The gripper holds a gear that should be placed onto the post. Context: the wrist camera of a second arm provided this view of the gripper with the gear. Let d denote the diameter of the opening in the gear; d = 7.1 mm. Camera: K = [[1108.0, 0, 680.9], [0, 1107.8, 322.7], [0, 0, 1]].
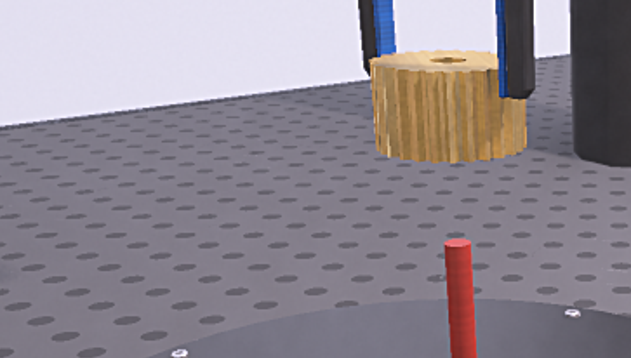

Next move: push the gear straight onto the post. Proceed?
Yes. It's lined up and straight, so guide it straight on.
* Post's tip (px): (457, 242)
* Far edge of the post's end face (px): (457, 238)
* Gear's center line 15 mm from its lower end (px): (448, 70)
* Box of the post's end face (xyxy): [443, 238, 470, 246]
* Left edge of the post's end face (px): (443, 243)
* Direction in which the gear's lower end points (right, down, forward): [-0.02, 0.93, 0.37]
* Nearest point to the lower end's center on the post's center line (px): (452, 145)
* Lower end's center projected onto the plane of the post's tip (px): (457, 242)
